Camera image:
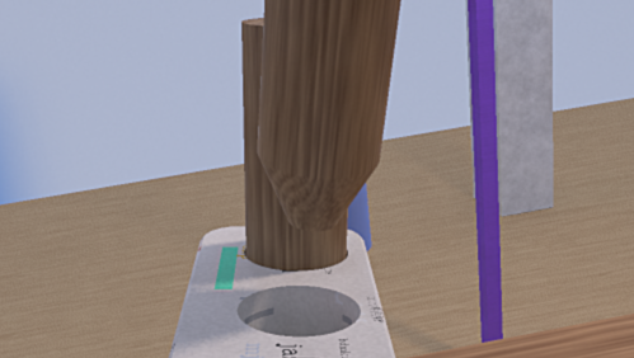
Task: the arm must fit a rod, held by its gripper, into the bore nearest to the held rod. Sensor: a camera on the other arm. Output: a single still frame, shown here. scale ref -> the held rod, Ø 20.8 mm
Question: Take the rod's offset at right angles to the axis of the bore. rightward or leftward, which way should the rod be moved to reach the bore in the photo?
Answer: leftward
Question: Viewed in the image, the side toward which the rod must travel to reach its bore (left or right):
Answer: Left
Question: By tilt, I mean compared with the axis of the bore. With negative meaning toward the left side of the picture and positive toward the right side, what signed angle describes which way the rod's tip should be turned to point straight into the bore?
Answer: +4°
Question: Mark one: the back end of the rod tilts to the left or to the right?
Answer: right
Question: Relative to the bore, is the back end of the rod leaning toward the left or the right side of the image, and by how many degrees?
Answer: Toward the right side, 4 degrees
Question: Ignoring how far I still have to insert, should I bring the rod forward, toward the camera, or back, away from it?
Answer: I should bring it forward.
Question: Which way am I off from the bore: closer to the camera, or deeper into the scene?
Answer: Deeper into the scene.
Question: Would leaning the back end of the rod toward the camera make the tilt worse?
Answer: Yes
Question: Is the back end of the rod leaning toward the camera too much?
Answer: Yes
